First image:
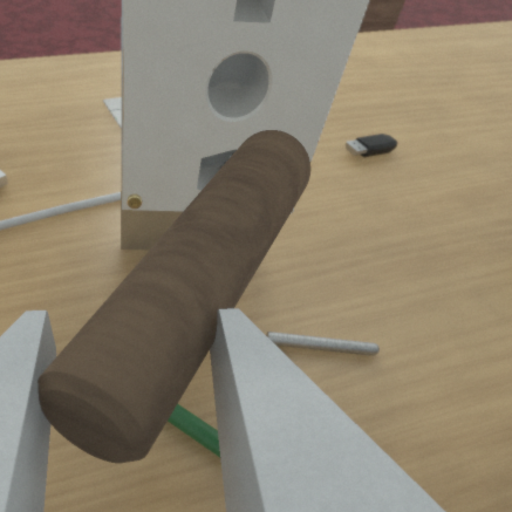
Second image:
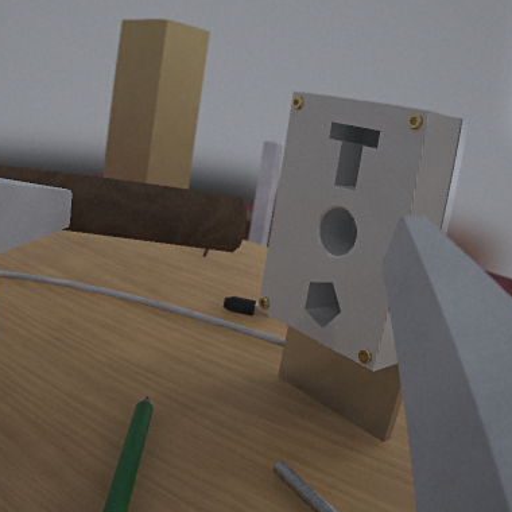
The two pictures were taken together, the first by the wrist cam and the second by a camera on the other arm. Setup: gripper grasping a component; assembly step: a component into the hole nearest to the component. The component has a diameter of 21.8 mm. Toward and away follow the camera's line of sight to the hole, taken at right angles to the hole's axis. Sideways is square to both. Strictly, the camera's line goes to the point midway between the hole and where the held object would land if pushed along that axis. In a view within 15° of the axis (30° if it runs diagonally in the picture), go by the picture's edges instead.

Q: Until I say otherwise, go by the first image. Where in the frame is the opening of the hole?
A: (238, 88)
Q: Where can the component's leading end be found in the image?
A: (273, 167)
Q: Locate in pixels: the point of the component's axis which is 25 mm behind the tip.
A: (242, 210)
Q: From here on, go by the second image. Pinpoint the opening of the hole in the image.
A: (336, 231)
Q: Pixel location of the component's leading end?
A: (240, 225)
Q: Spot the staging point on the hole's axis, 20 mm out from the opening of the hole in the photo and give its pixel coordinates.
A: (307, 232)
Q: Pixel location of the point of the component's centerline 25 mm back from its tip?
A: (177, 216)
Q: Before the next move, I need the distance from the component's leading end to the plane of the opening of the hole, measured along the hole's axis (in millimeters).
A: 59.1
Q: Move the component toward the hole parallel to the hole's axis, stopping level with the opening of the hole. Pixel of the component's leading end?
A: (338, 224)
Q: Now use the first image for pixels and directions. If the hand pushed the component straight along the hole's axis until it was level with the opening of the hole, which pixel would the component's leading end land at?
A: (241, 77)
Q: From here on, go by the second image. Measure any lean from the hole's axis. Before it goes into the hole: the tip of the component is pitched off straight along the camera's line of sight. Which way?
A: Toward the lens
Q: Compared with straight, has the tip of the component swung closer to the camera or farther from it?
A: closer
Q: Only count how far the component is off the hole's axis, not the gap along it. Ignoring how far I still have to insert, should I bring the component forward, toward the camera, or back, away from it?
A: I should bring it back.
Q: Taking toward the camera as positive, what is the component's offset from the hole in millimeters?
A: 1.2 mm
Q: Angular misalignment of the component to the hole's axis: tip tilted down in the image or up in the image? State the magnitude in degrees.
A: 9 degrees down
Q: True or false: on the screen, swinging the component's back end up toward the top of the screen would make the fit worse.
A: True
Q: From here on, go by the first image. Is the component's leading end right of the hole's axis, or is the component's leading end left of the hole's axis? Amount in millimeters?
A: 2.1 mm right
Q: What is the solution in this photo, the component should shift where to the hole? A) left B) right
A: A
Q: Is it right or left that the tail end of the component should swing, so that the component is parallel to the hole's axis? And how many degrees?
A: 25 degrees right
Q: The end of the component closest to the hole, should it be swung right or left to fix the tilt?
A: It should be swung left.
